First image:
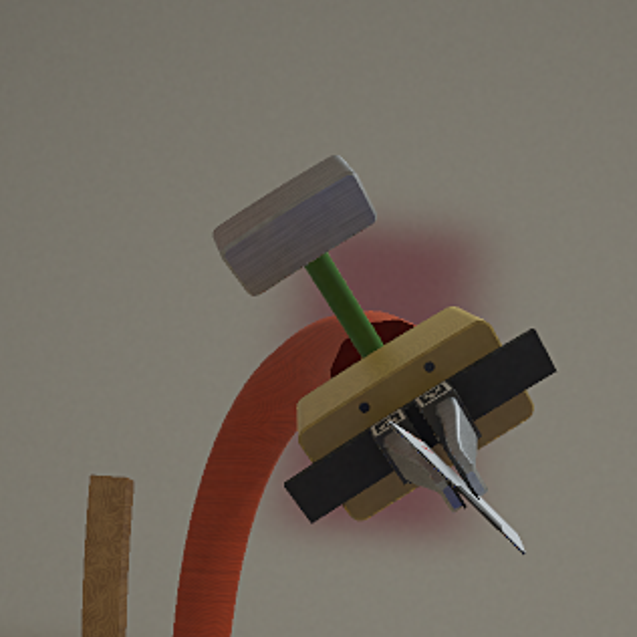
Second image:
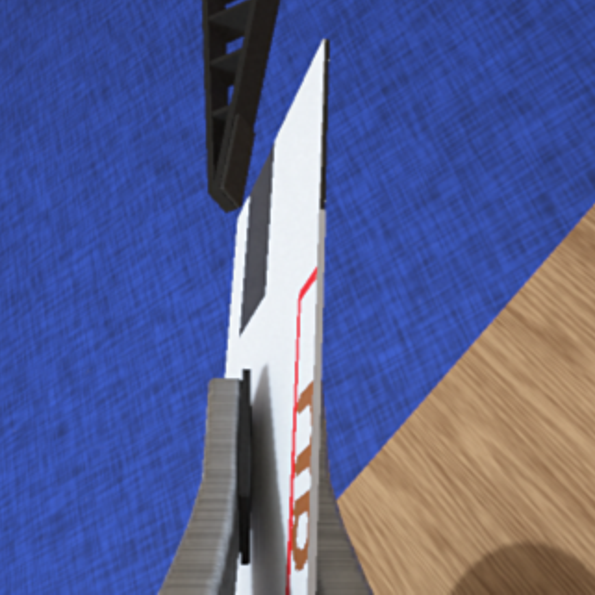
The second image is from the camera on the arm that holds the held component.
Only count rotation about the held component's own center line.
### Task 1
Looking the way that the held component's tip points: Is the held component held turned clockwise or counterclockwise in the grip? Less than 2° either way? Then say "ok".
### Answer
Clockwise
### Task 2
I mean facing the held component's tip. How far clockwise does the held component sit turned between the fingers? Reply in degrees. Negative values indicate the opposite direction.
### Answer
-14
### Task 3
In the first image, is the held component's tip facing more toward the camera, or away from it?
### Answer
Toward
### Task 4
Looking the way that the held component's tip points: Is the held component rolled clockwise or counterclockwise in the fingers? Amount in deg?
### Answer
Clockwise, 14°
